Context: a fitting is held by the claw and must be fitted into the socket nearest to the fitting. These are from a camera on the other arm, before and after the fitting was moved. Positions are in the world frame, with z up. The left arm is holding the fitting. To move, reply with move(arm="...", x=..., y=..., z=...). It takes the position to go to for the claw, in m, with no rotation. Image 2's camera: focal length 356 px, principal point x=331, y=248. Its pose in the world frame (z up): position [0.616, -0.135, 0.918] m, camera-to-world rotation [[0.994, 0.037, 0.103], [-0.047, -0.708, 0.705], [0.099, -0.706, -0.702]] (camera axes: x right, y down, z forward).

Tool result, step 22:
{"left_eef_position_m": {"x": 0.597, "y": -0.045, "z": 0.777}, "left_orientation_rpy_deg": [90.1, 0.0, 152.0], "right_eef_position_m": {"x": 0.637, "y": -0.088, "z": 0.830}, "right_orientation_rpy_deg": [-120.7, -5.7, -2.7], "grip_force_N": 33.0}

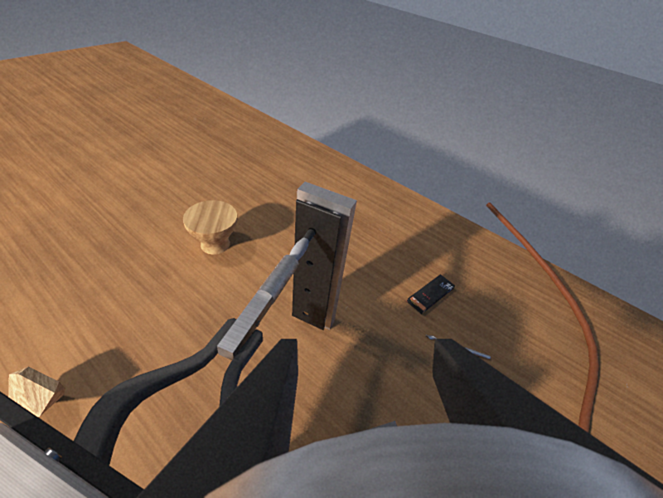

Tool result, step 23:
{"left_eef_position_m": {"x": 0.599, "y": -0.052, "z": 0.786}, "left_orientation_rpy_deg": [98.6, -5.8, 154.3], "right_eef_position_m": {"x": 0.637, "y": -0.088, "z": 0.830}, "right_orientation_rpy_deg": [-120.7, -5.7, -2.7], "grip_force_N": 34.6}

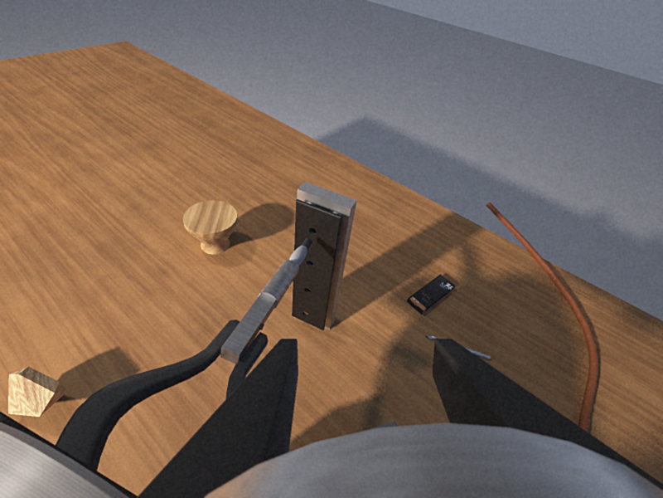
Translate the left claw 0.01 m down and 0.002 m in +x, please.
move(arm="left", x=0.601, y=-0.052, z=0.776)

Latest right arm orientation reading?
[-120.7, -5.7, -2.7]
